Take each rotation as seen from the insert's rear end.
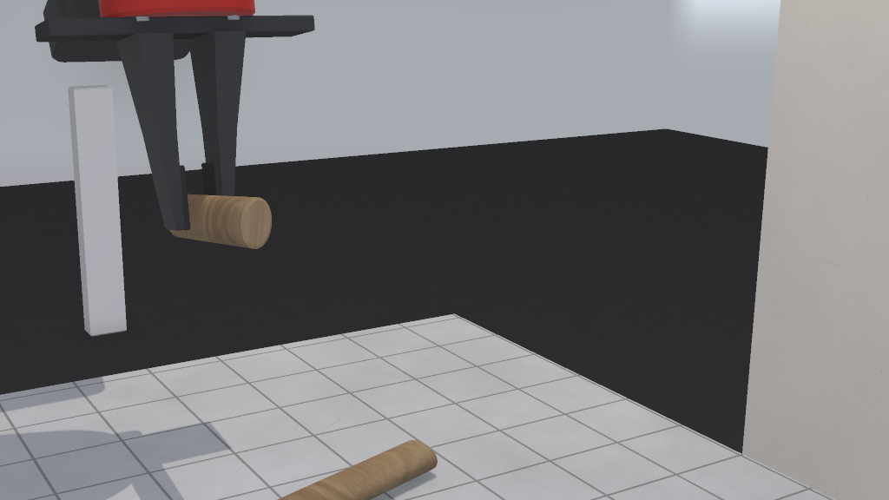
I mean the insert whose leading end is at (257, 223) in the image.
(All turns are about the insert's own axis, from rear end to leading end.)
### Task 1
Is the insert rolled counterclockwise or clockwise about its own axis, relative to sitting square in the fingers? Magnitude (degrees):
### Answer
Counterclockwise, 10°
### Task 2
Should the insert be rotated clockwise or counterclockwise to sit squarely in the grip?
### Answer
Clockwise
